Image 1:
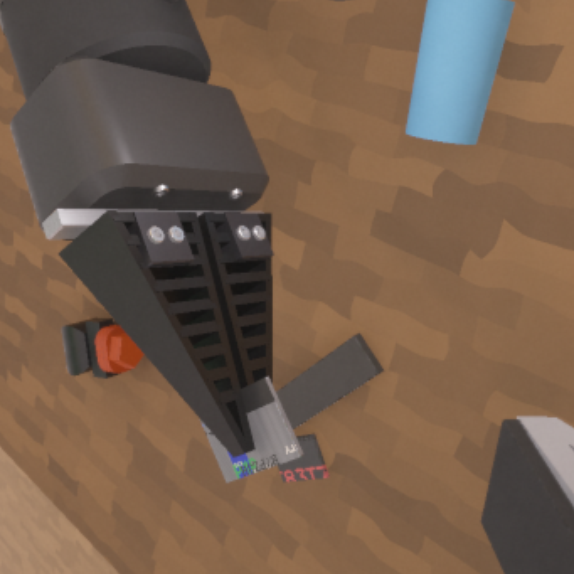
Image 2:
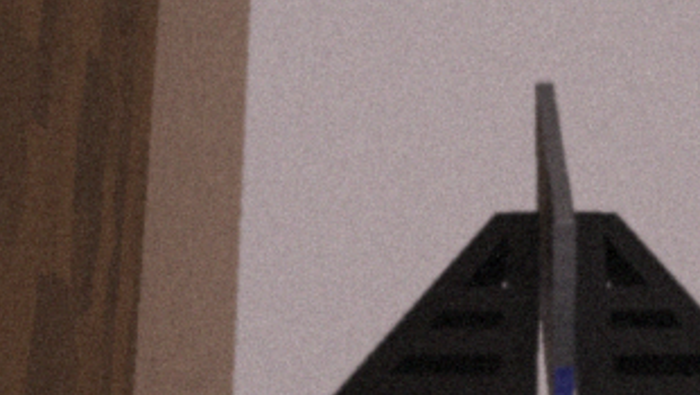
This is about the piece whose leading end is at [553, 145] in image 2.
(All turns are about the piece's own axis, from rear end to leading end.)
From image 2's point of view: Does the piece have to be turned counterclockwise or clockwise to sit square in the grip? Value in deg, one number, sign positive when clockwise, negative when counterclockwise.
5
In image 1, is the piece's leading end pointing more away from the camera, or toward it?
toward
